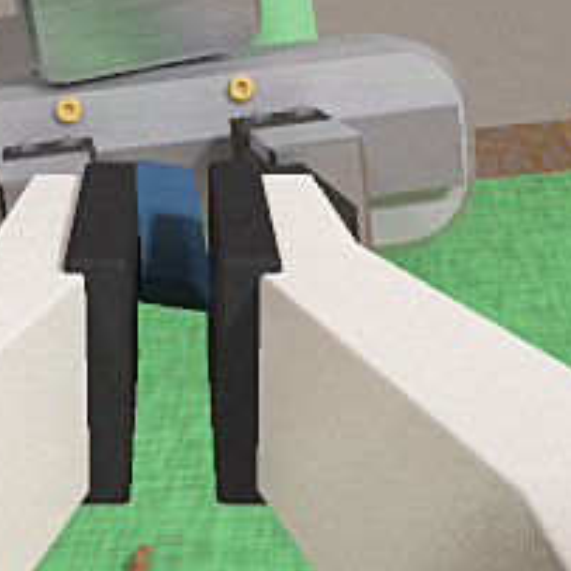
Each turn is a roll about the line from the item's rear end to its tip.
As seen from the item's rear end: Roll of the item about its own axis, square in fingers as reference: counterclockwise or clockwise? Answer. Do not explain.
clockwise

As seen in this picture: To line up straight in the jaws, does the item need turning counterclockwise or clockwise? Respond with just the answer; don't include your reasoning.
counterclockwise
